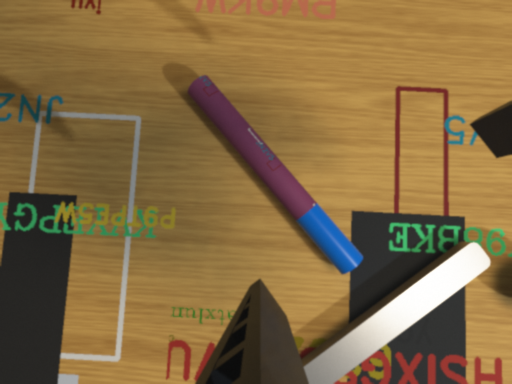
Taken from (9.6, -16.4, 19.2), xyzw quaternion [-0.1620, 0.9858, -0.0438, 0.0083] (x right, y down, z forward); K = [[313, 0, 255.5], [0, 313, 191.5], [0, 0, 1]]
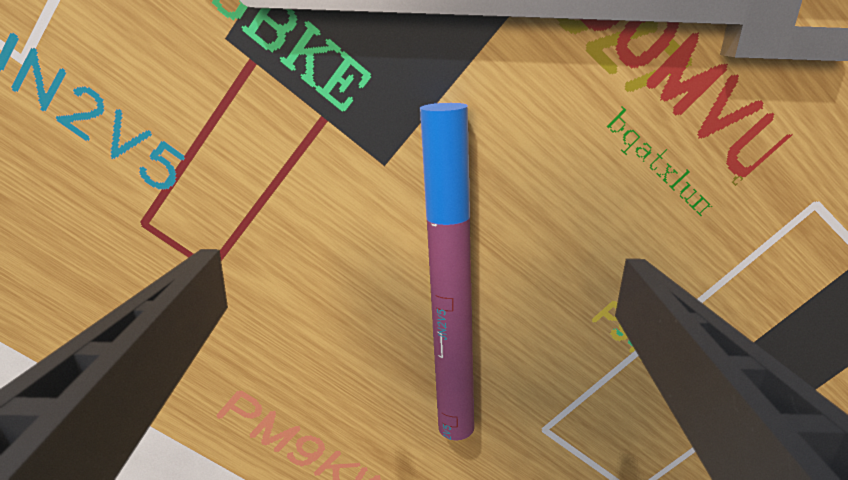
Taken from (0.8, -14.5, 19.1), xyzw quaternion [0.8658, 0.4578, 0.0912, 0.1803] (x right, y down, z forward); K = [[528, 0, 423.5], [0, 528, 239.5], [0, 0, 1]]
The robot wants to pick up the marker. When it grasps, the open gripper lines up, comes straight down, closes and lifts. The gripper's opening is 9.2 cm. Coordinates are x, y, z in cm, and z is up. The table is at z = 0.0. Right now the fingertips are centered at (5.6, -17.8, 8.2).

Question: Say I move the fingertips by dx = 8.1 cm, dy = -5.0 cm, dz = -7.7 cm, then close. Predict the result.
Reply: It's held firmly, and lifts cleanly.

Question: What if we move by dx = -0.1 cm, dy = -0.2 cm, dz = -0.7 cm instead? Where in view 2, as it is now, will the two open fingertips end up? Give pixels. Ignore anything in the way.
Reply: (224, 267) and (599, 275)

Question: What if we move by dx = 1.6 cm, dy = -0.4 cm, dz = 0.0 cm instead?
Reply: (255, 336) and (632, 344)

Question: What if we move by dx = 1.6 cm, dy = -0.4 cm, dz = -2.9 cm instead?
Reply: (285, 280) and (598, 287)

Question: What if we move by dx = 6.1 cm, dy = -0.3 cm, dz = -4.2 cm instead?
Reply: (382, 358) and (649, 364)

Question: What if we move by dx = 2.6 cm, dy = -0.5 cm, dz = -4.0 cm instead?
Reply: (312, 289) and (599, 296)

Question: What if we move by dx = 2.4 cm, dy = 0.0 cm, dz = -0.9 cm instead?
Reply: (299, 332) and (650, 339)
